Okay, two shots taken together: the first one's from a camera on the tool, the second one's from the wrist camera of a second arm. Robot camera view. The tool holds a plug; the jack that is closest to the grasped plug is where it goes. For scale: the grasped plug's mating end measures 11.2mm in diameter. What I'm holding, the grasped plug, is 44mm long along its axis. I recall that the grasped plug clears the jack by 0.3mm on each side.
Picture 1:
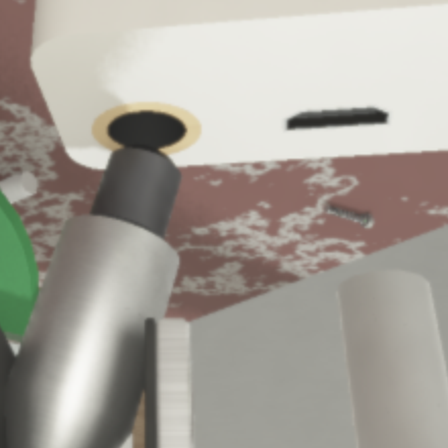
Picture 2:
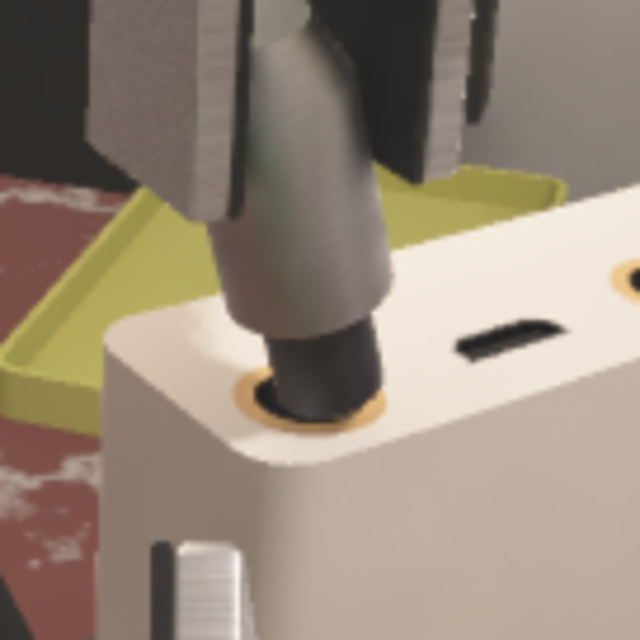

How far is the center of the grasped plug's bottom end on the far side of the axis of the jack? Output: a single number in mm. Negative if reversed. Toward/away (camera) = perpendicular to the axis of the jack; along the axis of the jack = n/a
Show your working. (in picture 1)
Picture 1: leading end at (148, 157), jack at (146, 130)
Picture 2: leading end at (332, 396), jack at (309, 397)
Let g be the gap along the axis, d the offset away from picture 1's camera, and s the offset to the right in picture 1
s ≈ 0.2 mm
In picture 1 it looks 4.0 mm out along the axis: 0.87 g + 0.5 d = 4.0
In picture 2 it looks 0.2 mm out along the axis: 0.88 g - 0.41 d + 0.24 s = 0.2
Solving: g = 2.2 mm, d = 4.3 mm
So: 4.3
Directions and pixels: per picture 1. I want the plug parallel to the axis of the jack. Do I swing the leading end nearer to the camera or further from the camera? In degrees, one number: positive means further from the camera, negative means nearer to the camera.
2
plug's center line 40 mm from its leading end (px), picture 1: (59, 436)
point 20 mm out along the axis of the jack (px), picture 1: (147, 261)
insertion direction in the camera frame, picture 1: [0.01, -0.79, 0.61]
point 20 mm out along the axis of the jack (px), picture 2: (322, 223)
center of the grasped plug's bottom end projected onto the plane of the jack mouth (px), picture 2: (331, 415)
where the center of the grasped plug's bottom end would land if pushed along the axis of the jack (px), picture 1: (148, 144)
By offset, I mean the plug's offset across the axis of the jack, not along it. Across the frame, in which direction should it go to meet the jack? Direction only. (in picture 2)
left
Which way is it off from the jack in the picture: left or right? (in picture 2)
Right
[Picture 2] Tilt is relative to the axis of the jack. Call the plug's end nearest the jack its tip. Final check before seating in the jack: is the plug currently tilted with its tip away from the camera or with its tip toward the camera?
It is tilted with its tip 10° away from the camera.
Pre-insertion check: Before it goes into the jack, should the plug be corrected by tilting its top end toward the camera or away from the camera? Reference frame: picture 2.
Its top end should be tilted 10° away from the camera.
